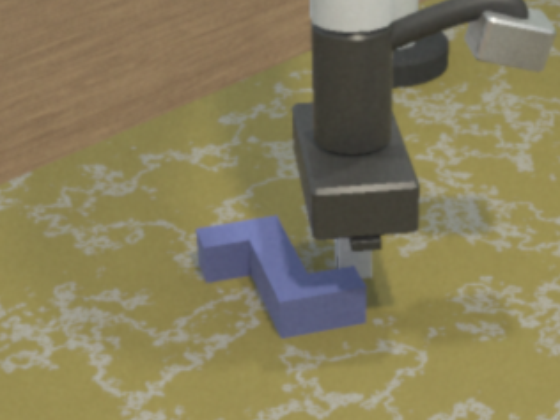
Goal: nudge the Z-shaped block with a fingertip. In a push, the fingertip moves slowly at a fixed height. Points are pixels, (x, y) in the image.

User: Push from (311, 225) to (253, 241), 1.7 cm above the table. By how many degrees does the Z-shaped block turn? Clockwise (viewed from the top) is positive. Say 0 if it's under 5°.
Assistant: -25
